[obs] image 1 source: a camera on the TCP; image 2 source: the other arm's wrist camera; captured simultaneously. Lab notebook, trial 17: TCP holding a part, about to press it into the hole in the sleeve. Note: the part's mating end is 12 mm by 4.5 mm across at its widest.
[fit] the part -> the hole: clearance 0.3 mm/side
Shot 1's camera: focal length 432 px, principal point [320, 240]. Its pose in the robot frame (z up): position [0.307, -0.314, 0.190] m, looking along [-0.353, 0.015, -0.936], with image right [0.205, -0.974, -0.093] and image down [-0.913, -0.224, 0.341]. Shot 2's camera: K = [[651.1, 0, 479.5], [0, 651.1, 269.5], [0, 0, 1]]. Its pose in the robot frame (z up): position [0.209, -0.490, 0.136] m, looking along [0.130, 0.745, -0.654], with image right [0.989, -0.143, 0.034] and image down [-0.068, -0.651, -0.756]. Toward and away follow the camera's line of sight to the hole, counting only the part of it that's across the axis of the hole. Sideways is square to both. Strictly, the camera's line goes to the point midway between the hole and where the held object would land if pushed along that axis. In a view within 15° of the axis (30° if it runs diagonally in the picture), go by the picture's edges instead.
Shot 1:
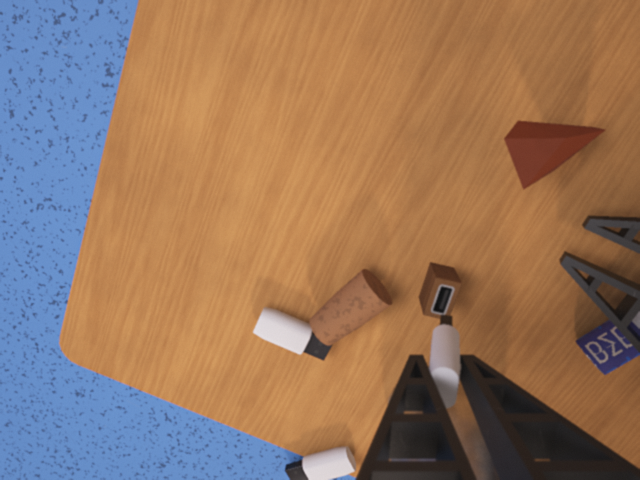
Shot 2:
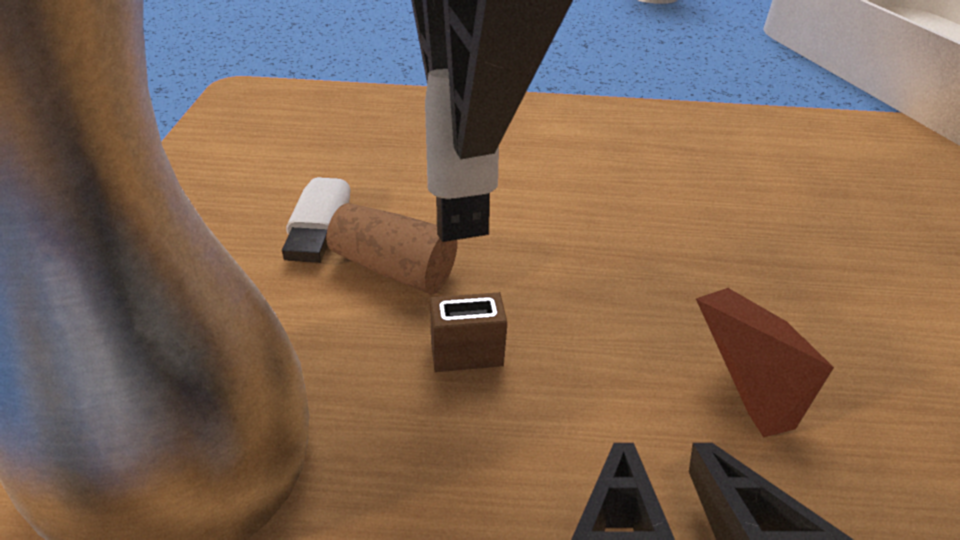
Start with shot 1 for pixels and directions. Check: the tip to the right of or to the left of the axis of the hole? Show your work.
Tip at [445, 328], hole at [442, 299]
Gap along the axis ≈ 22.5 mm
Pushed straight in, it lands at [436, 301]
Its miss has a component of 6.5 px to the left
Scale that way ≈ 2.34 px/mm
Offset = 6.5 / 2.34 = 2.8 mm
=> left
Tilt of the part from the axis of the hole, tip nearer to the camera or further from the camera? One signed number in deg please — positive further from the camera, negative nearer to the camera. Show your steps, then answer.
Tip at [445, 328]
30 mm back along its center line: [443, 372]
If it were straight, that would be at [461, 378]
The difference has a component of 8.8 px nearer to the camera
At about 2.6 px/mm, that's 8.8 / 2.6 = 3.4 mm
Its tail end leans asin(3.4 / 30) = 7° that way, so its tip points further from the camera
=> 7
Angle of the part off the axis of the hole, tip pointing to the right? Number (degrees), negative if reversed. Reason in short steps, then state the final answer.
Tip at [445, 328]
30 mm back along its center line: [443, 372]
If it were straight, that would be at [461, 378]
The difference has a component of 15.0 px to the left
At about 3.14 px/mm, that's 15.0 / 3.14 = 4.8 mm
Its tail end leans asin(4.8 / 30) = 9° that way, so its tip points to the right
=> 9
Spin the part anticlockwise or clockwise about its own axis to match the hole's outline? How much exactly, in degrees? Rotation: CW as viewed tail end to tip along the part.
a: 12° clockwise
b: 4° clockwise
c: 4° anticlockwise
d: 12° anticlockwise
a
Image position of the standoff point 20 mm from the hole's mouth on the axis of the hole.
[451, 323]
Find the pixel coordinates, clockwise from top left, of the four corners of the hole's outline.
[441, 285], [452, 288], [443, 313], [432, 311]
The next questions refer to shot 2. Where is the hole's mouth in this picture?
[468, 308]
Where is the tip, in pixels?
[463, 235]
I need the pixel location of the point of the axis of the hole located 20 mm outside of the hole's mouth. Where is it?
[469, 249]
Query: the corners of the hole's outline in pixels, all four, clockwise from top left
[442, 303], [490, 300], [493, 313], [444, 317]
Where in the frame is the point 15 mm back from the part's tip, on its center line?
[463, 176]
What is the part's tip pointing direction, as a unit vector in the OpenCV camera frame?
[-0.01, 0.87, 0.50]
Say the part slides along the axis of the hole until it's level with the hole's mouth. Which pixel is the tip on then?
[461, 302]
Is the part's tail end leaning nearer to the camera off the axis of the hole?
no
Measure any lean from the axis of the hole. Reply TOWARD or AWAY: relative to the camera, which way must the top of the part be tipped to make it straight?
TOWARD
